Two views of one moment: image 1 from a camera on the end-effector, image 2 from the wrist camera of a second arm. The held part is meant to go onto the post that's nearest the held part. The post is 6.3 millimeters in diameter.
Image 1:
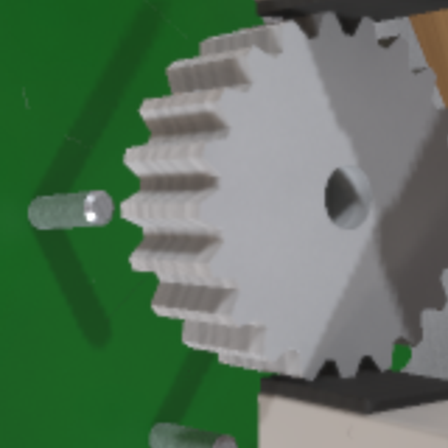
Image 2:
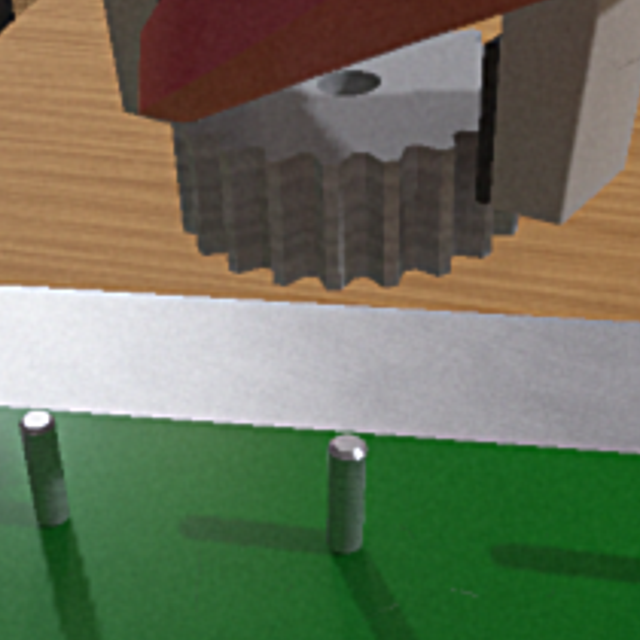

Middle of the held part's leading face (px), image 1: (263, 198)
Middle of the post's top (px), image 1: (102, 207)
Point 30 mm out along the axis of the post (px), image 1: (204, 198)
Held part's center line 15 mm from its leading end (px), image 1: (336, 197)
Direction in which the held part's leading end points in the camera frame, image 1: [-0.59, 0.01, 0.81]
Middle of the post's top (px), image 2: (347, 443)
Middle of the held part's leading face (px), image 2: (350, 201)
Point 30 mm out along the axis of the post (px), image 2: (352, 286)
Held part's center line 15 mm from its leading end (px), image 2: (349, 98)
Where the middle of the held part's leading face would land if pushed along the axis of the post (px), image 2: (343, 441)
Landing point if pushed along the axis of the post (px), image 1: (102, 212)
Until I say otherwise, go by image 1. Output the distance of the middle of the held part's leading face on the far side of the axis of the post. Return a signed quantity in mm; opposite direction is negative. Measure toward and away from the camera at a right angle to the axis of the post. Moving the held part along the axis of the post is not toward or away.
0.0
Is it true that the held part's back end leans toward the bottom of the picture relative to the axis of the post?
Yes
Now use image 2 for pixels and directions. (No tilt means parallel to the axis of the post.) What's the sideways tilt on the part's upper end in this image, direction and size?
Left, 2°
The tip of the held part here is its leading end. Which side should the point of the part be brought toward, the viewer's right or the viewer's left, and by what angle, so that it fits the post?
The viewer's left, 2°
